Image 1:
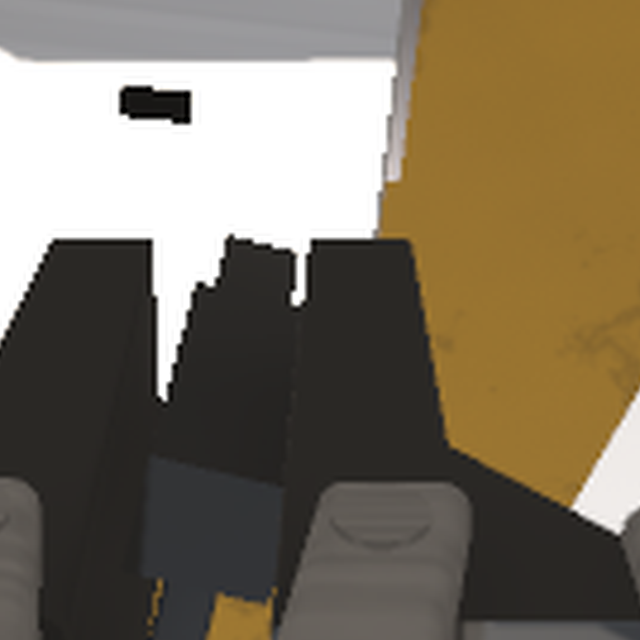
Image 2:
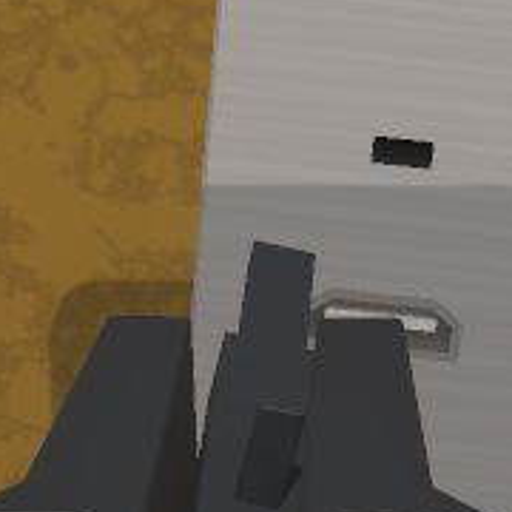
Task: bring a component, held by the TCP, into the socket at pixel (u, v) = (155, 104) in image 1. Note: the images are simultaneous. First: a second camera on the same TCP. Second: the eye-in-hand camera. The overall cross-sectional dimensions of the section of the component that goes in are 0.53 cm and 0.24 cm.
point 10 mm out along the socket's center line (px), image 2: (401, 200)
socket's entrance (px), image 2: (402, 152)
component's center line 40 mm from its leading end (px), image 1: (211, 520)
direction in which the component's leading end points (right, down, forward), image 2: [0.04, -0.48, 0.87]
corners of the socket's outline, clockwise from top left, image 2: (374, 135), (434, 142), (430, 169), (370, 162)
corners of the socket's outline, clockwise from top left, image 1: (121, 83), (193, 91), (190, 125), (118, 116)
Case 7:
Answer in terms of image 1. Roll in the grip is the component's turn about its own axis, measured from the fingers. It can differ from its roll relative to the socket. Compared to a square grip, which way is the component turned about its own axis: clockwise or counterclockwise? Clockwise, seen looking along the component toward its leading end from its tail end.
clockwise
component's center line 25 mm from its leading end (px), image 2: (257, 457)
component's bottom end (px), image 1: (259, 257)
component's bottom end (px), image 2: (282, 257)
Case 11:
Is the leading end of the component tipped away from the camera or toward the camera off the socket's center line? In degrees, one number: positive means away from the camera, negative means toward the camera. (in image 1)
6
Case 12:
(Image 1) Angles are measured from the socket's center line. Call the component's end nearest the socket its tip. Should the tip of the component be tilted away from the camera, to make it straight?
No
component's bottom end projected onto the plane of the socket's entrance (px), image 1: (279, 123)
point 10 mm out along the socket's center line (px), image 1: (141, 155)
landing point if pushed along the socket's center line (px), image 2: (299, 137)
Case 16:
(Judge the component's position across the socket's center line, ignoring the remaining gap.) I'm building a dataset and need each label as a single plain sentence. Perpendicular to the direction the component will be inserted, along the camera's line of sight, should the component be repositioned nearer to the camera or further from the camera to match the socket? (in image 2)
It should be repositioned further from the camera.
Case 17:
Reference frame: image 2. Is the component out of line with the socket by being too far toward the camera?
Yes
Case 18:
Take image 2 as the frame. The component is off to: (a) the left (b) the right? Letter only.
a
